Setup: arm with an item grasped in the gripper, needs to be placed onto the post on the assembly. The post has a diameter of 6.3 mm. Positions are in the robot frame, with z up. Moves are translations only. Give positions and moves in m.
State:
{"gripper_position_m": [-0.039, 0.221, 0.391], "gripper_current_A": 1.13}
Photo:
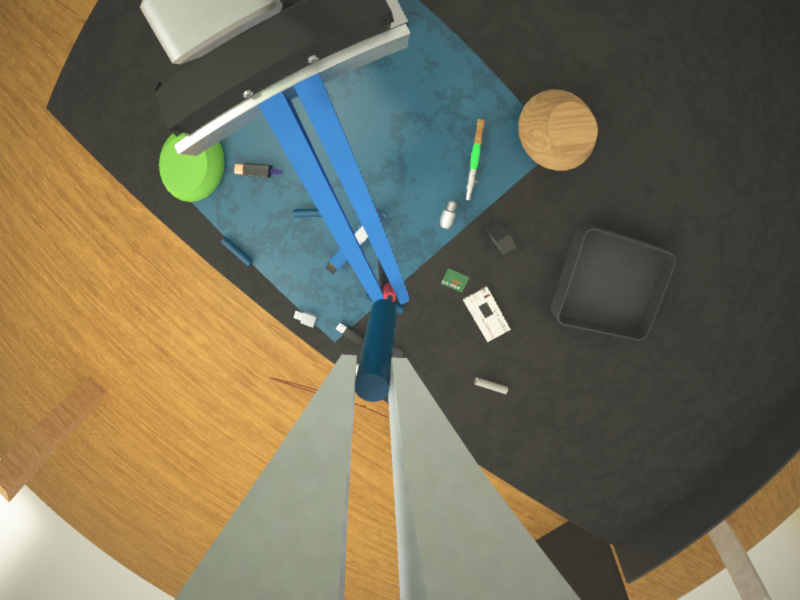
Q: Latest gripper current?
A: 1.13 A
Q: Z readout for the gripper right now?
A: 0.391 m
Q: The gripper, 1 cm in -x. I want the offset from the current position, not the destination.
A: [-0.010, 0.000, 0.000]
